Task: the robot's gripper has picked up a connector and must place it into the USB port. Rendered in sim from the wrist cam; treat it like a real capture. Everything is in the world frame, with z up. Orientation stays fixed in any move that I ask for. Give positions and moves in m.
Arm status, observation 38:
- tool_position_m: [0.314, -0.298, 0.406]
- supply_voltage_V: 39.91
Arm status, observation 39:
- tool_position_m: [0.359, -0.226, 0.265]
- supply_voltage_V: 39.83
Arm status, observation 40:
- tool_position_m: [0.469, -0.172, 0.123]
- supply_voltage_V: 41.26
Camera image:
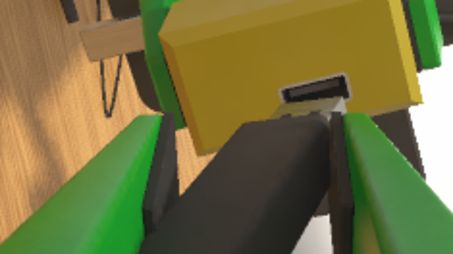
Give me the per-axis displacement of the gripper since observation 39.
[0.110, 0.054, -0.142]
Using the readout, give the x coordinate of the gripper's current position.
0.469 m
